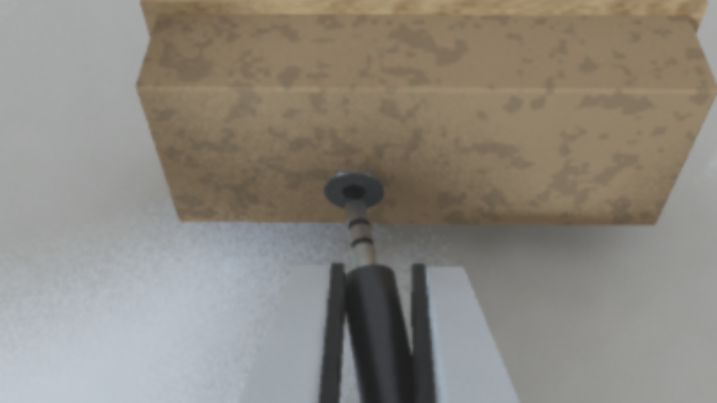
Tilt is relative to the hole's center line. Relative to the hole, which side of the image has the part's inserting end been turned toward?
Left

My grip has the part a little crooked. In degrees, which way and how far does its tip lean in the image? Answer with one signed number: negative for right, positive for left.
10°

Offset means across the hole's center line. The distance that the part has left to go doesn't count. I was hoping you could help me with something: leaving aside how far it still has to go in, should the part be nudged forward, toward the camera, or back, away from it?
forward

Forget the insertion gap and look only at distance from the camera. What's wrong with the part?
Too far from the camera.
